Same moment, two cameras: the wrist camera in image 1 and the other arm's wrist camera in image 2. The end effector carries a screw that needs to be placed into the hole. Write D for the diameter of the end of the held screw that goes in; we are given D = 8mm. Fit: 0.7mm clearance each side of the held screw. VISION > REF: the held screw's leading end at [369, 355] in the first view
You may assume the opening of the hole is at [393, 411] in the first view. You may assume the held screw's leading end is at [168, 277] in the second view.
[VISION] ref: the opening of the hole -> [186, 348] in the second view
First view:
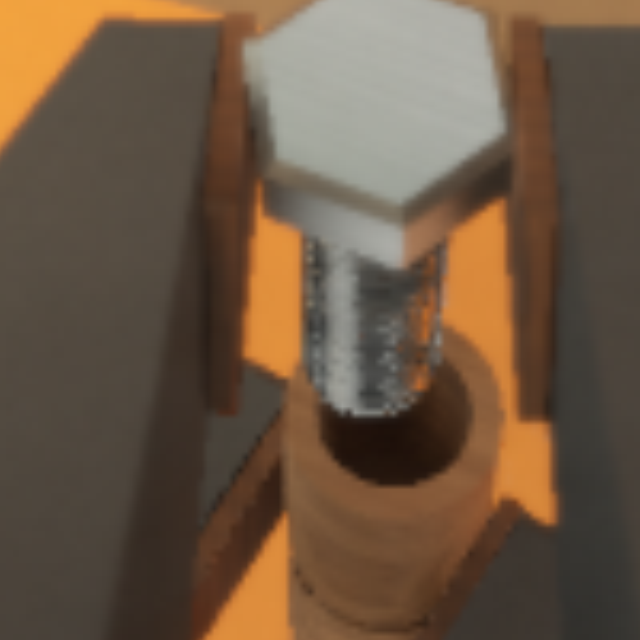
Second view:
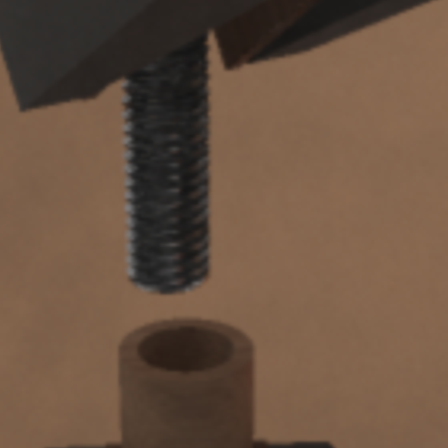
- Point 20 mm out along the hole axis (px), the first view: [402, 278]
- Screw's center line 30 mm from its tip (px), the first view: [379, 124]
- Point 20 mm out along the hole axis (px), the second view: [183, 152]
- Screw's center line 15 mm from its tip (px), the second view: [166, 124]
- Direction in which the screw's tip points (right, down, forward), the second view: [0.04, 0.88, 0.47]
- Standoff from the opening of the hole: 7.8 mm
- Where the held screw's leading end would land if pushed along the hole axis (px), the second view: [169, 351]
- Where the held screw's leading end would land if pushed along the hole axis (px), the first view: [367, 404]

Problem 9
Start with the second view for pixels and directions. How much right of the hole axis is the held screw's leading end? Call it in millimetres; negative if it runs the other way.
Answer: -1.5

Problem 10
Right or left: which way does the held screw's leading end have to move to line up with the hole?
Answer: Right

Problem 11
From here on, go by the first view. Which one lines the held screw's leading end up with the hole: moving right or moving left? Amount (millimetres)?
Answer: Right, 1.6 mm
